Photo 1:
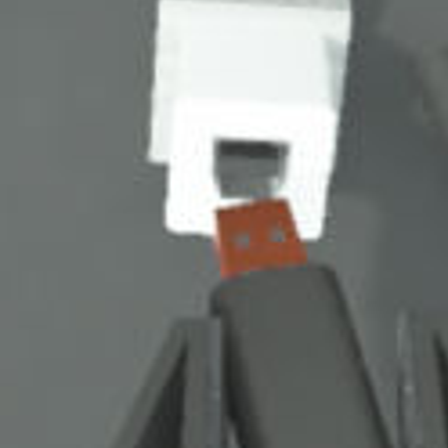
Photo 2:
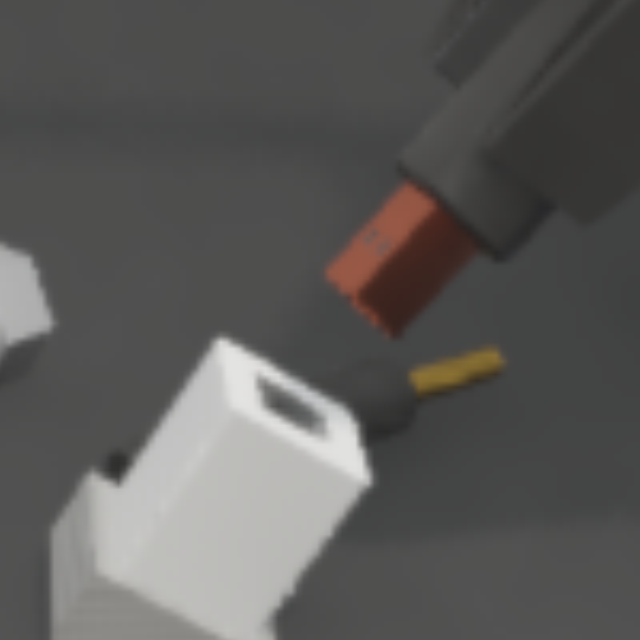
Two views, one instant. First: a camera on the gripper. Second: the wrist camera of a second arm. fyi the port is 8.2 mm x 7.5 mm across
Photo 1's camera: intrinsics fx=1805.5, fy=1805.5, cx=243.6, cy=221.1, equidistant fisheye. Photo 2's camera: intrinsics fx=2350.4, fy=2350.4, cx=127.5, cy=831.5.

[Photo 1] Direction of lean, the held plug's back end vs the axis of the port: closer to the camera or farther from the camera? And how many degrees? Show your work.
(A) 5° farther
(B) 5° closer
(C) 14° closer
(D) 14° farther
If it were straight, the held plug would be seen about 31° from end-on
It's seen about 45° from end-on
Its back end leans 45 - 31 = 14° farther from the camera, so its leading end points closer to the camera
=> D
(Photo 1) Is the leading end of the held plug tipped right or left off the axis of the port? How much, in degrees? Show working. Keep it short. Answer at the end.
Leading end at [250, 225]
30 mm back along its center line: [311, 445]
If it were straight, that would be at [252, 394]
The difference has a component of 59.8 px right
At about 10.92 px/mm, that's 59.8 / 10.92 = 5.5 mm
Its back end leans asin(5.5 / 30) = 11° that way, so its leading end points left
=> 11° left
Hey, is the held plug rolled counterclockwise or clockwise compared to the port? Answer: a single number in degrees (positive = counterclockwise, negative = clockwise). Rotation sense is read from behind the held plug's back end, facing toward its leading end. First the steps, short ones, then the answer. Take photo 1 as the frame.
Across its leading end, its midline runs from [212, 231] to [288, 219]
Matched to the port, that would run from [212, 227] to [287, 223]
So it's rolled about 7° counterclockwise
=> 7
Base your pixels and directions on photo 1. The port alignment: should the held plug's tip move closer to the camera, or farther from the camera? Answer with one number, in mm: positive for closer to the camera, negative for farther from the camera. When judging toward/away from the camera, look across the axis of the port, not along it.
-0.1
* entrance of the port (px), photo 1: [249, 170]
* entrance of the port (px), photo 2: [292, 409]
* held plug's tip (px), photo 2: [360, 310]
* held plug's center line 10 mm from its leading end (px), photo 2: [432, 231]
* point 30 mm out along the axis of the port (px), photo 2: [470, 154]
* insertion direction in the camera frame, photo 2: [-0.52, 0.72, 0.46]
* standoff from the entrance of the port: 12.1 mm
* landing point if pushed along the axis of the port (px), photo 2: [291, 408]
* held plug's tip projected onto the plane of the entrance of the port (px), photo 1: [249, 169]
